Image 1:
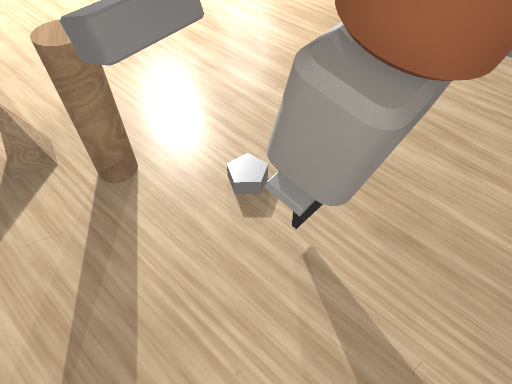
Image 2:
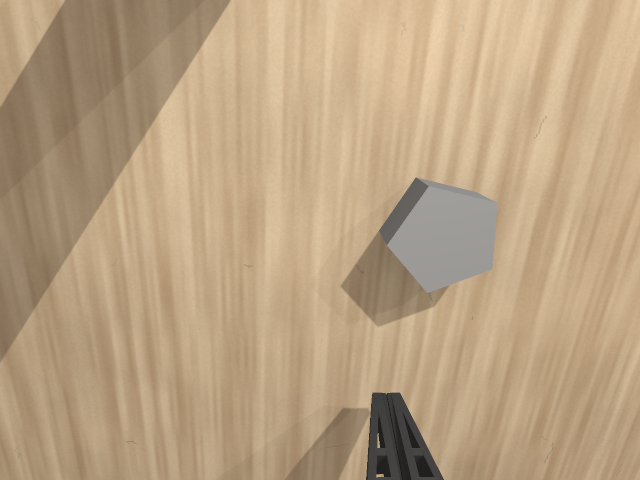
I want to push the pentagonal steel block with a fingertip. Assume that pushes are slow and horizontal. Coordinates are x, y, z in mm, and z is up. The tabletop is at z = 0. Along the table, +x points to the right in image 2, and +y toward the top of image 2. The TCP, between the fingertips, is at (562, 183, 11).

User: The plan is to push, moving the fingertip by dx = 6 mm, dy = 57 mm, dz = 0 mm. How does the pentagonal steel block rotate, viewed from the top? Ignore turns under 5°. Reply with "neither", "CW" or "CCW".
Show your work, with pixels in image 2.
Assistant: The push goes from (385, 396) to (415, 244).
In image 2, it goes mostly up.
The center of mass is at (438, 233). Projected to the push's height, it's at (442, 236).
The push's line passes left of the center of mass.
Pushing up, left of the center of mass, turns it clockwise.
Answer: CW
